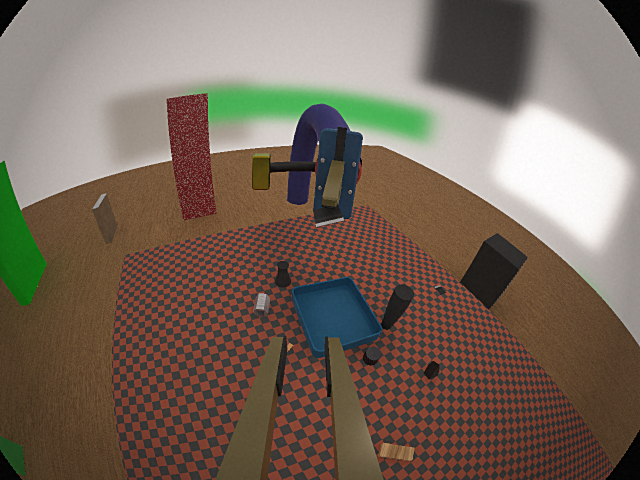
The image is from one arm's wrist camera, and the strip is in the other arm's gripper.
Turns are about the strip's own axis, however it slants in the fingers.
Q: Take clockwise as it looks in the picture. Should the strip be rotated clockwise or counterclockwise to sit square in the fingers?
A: clockwise
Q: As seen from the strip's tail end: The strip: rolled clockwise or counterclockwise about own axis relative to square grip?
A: clockwise
